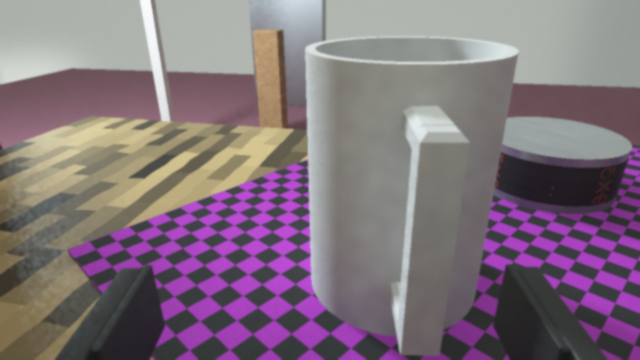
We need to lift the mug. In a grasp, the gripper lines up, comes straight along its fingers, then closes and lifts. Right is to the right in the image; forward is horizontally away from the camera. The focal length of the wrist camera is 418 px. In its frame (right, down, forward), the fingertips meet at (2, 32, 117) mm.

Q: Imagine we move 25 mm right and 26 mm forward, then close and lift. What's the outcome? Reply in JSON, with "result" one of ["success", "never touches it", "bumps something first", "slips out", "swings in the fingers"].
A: {"result": "success"}
